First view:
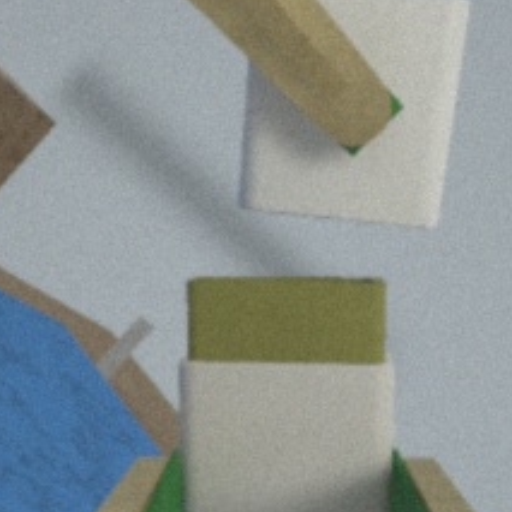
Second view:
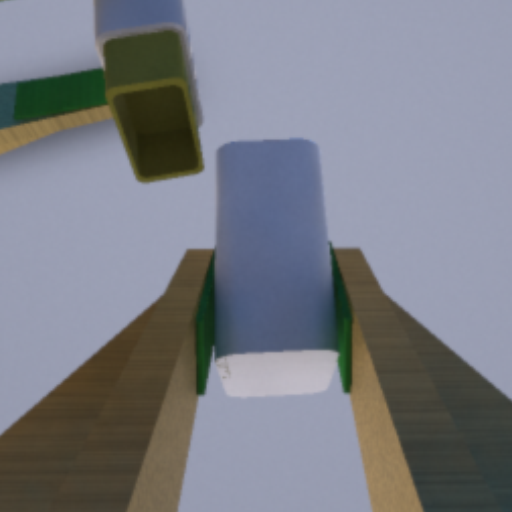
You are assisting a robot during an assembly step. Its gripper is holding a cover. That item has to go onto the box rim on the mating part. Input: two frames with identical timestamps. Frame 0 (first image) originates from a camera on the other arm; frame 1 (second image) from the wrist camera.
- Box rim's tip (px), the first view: [288, 279]
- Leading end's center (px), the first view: [337, 212]
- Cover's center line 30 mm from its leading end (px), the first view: [358, 22]
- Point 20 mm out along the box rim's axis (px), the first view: [288, 141]
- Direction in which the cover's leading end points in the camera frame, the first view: [-0.09, 0.95, 0.29]
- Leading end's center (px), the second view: [268, 185]
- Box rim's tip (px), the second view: [159, 135]
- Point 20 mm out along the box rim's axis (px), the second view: [169, 230]
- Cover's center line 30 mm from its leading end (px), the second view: [276, 352]
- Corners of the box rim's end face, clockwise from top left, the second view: [102, 89], [185, 75], [205, 172], [138, 184]
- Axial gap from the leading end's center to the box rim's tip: 10 mm
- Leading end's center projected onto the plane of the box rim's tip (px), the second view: [258, 141]
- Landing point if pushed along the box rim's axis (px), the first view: [336, 273]
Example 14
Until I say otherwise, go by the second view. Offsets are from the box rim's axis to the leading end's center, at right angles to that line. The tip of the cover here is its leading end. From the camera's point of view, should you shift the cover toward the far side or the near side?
The near side
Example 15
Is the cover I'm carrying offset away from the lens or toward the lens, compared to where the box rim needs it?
It's offset away from the lens.
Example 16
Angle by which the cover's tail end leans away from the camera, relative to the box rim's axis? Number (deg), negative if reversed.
6
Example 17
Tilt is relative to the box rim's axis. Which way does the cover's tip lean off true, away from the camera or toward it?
Toward
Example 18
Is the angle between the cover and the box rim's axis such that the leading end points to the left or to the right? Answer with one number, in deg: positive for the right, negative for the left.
8
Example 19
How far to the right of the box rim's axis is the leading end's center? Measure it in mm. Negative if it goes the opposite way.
18
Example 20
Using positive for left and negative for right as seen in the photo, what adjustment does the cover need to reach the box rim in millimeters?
+18 mm
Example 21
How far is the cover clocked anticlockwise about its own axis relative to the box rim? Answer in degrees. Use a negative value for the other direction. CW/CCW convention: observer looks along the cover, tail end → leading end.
-1
